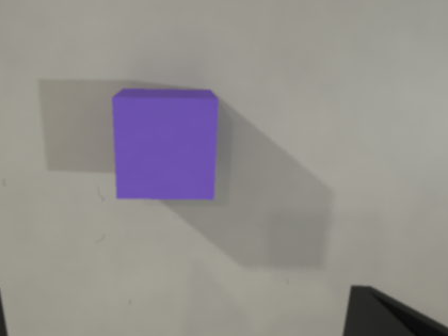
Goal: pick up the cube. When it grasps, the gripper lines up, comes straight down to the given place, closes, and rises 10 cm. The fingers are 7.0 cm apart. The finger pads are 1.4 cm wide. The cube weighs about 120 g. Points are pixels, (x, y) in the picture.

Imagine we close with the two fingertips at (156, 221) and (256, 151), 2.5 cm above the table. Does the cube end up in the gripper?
No
